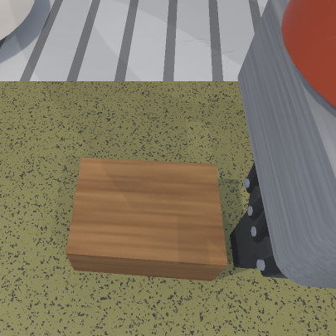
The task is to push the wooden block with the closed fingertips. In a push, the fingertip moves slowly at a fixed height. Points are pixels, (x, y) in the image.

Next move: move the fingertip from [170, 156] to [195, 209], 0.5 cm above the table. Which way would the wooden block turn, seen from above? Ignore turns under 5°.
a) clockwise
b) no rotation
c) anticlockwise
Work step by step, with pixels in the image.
In the image, it goes mostly down.
The center of mass is at [144, 217]. Projected to the push's height, it's at [143, 224].
The push's line passes right of the center of mass.
Pushing down, right of the center of mass, turns it clockwise.
Answer: a
